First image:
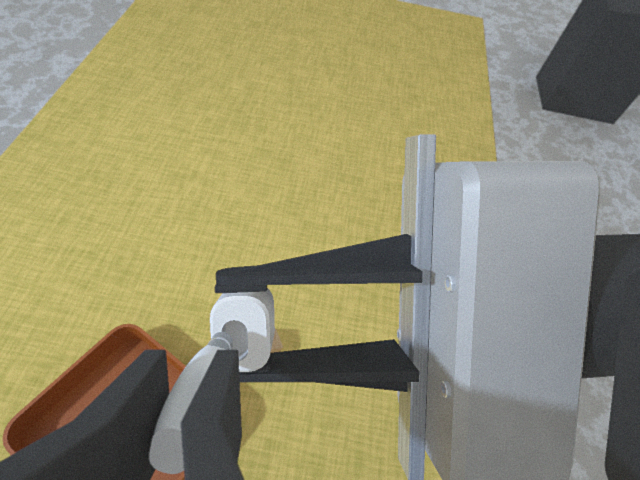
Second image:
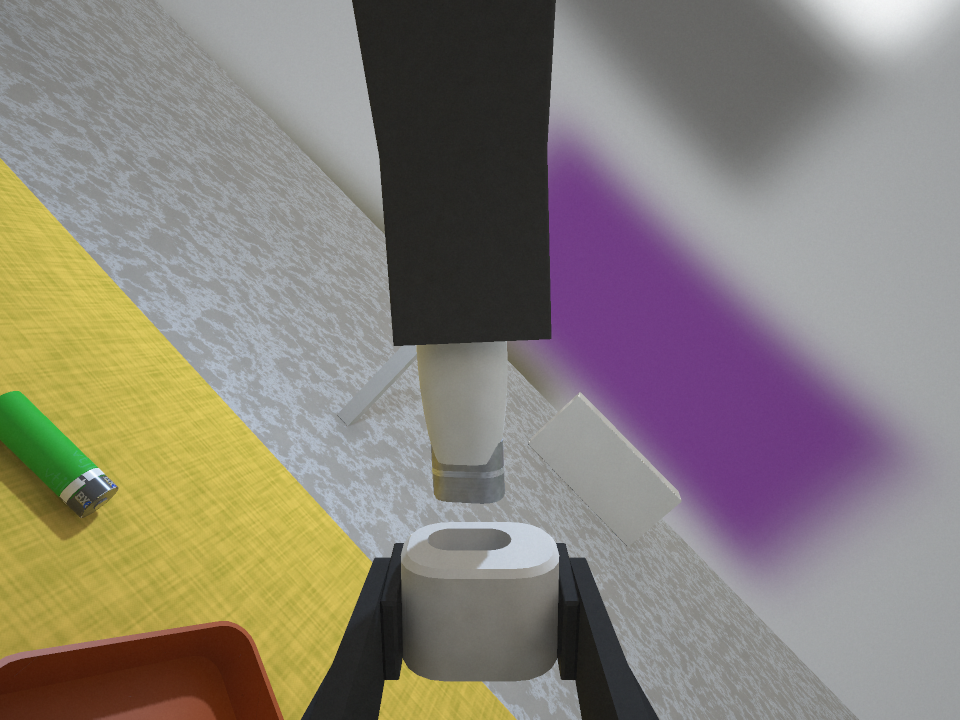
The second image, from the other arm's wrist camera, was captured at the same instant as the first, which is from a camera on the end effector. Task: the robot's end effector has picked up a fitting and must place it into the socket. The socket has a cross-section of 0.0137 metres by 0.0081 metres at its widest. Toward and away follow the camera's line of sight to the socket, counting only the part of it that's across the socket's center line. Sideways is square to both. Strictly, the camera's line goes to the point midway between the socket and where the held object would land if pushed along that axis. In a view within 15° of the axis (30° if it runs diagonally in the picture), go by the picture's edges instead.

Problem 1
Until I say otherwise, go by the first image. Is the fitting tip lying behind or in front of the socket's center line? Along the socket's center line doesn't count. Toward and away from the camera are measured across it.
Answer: behind

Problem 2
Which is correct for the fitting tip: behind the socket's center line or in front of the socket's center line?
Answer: behind

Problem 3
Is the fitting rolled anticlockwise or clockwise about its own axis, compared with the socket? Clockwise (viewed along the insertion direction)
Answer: clockwise

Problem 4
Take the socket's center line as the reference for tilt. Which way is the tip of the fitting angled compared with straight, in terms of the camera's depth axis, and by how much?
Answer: Toward the camera, 2.8°

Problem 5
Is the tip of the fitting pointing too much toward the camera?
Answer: Yes

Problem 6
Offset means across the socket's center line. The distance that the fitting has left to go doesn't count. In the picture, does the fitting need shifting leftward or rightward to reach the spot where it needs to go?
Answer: It needs shifting rightward.

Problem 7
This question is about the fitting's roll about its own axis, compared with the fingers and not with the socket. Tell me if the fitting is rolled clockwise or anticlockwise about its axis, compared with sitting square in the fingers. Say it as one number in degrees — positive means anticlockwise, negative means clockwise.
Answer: -14.3
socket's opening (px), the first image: [234, 341]
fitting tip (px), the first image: [220, 349]
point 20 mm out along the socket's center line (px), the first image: [221, 371]
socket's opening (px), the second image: [469, 538]
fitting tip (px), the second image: [469, 496]
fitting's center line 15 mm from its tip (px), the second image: [464, 408]
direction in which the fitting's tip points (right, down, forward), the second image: [0.05, 0.99, 0.13]
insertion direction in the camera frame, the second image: [0.00, 0.99, 0.15]
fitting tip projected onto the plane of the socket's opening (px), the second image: [469, 530]
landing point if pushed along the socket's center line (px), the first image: [224, 341]

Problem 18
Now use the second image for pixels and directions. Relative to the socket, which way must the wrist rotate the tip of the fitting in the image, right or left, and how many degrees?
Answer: Left, 2.6 degrees

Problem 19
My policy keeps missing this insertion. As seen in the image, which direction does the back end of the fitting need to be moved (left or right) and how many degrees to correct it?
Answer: Right, 2.6 degrees
